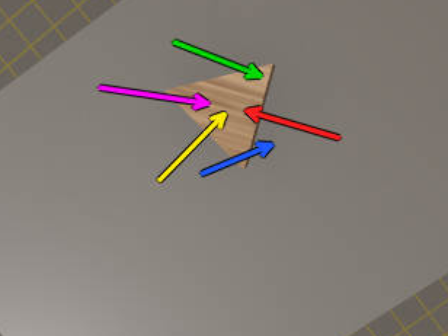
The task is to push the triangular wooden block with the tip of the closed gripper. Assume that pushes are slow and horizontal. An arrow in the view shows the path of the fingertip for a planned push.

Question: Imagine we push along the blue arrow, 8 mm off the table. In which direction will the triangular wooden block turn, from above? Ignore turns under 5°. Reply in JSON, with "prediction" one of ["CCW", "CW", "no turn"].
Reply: {"prediction": "CCW"}
